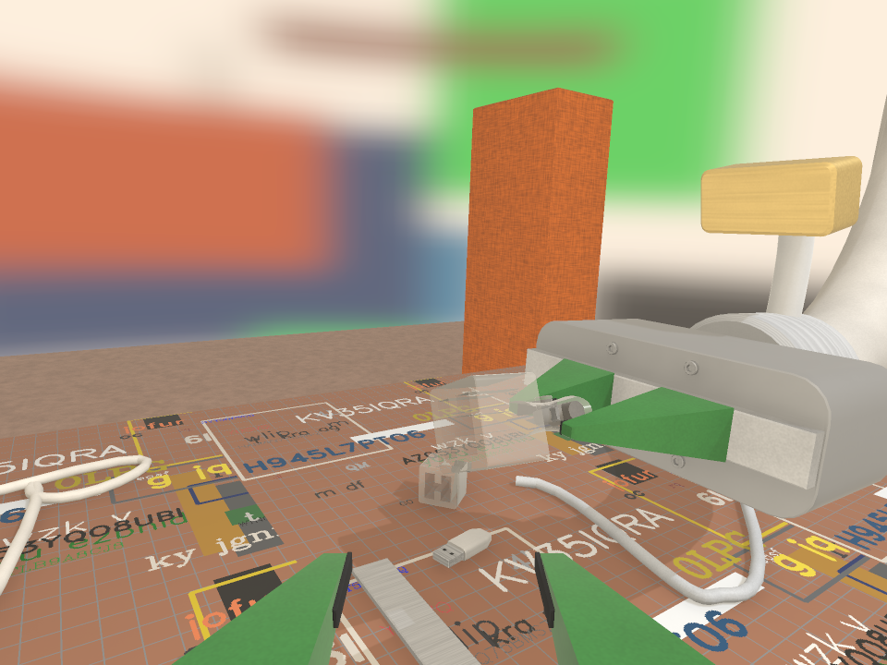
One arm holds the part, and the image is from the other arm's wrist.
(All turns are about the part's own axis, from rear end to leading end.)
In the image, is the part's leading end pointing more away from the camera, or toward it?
toward
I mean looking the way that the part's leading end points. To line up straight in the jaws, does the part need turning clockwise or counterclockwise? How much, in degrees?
counterclockwise, 25.0°
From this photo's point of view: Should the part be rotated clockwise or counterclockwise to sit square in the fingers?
clockwise
